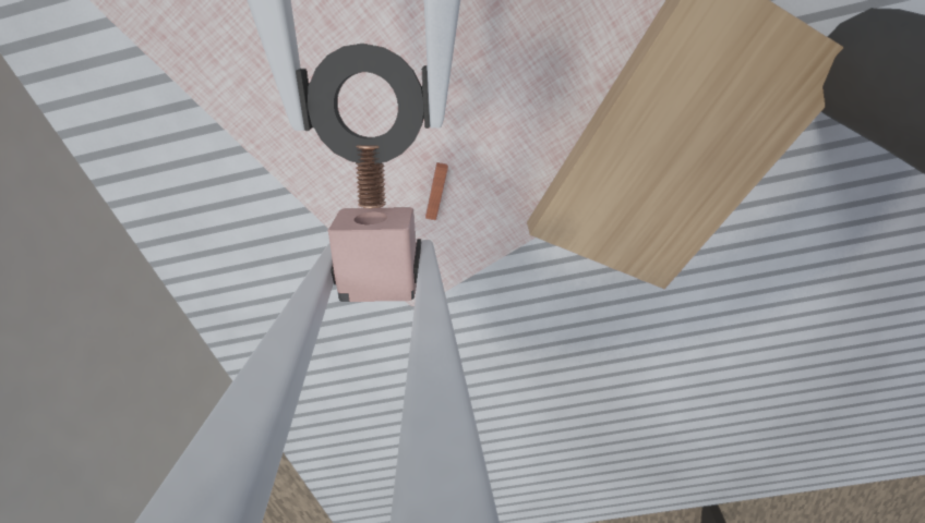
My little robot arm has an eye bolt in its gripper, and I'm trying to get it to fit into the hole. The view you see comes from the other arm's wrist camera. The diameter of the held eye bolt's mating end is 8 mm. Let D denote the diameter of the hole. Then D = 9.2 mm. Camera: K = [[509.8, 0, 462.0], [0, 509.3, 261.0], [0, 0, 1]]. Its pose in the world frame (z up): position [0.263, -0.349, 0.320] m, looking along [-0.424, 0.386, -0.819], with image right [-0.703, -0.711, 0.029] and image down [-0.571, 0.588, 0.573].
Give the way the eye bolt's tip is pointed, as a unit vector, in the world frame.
[-0.67, 0.70, 0.25]

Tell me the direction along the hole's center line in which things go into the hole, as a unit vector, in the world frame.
[-0.72, 0.68, 0.13]

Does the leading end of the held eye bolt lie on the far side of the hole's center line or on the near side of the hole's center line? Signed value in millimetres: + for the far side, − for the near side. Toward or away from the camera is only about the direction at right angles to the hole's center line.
2.2

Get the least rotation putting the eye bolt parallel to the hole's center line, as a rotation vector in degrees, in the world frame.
[-4, -5, 2]

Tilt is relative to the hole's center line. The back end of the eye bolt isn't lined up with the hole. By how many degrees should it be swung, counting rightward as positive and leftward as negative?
-3°

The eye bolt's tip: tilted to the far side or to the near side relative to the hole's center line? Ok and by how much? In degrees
6° to the near side

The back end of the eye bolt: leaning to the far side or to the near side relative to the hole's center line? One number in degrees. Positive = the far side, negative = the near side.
6

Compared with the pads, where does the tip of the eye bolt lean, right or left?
Left

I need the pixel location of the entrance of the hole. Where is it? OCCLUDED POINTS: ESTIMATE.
(370, 218)

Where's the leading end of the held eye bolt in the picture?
(371, 205)

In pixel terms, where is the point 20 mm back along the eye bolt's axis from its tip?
(368, 131)

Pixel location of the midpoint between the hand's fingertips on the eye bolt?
(368, 127)

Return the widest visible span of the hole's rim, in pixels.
34

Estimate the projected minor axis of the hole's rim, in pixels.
12

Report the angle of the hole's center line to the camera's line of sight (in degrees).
68

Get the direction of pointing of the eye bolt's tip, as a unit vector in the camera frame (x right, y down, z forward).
[-0.02, 0.94, 0.35]

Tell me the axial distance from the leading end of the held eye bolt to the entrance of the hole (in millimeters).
3.0

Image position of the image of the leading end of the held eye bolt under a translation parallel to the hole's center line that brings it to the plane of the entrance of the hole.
(373, 215)

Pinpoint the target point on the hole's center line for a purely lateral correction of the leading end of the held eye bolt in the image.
(369, 208)

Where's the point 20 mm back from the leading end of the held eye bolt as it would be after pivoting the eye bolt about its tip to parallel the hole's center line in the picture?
(364, 132)
